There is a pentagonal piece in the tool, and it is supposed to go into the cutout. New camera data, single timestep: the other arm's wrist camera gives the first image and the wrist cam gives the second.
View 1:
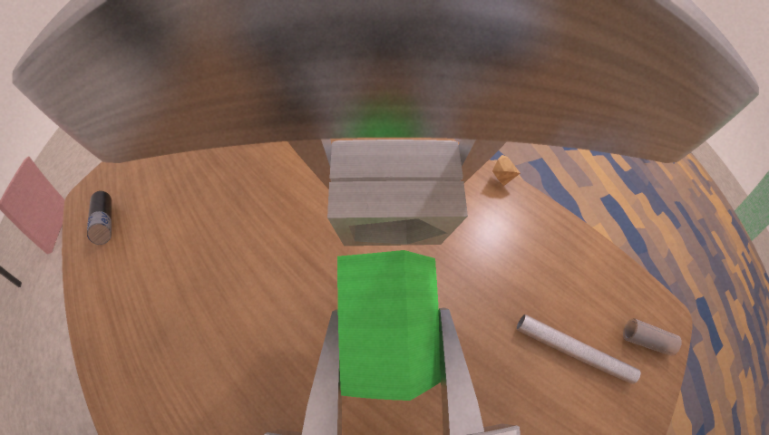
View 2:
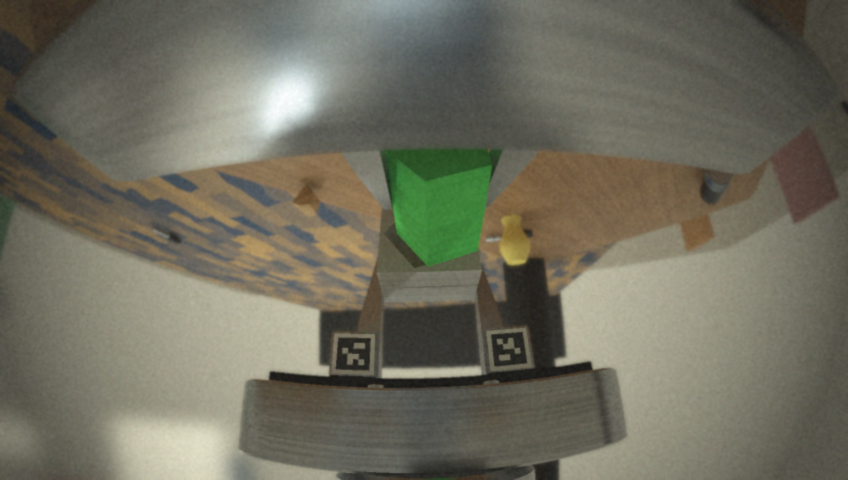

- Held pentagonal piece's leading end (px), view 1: (383, 260)
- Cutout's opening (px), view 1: (395, 234)
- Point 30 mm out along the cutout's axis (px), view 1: (397, 331)
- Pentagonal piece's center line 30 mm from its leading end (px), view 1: (387, 367)
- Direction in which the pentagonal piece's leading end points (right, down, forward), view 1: [-0.03, -0.95, 0.31]
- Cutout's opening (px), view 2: (427, 232)
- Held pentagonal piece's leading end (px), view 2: (439, 231)
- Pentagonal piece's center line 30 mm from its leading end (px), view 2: (440, 161)
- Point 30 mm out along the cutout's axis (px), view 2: (427, 170)
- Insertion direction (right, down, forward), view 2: [0.02, 0.62, 0.79]
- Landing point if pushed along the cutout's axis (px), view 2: (439, 248)
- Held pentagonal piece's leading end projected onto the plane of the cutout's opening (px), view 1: (383, 227)

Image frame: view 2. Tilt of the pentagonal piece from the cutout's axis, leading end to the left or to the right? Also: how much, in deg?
Right, 1.2°

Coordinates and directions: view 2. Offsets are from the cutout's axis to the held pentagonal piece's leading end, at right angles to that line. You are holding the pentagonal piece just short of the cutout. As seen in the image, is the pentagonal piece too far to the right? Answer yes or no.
Yes

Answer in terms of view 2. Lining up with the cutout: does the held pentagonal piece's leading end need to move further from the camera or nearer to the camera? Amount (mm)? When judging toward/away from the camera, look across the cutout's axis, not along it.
Further, 7.3 mm

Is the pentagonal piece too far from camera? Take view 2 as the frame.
No

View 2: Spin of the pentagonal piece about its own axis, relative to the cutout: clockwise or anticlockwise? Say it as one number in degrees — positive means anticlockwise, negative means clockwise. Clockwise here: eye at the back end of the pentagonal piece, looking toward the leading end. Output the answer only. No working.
0.0

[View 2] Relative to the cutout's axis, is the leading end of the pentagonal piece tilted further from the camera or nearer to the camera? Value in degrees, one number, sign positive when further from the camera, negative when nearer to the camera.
0.7

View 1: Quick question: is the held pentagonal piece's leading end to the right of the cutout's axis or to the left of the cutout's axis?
Left
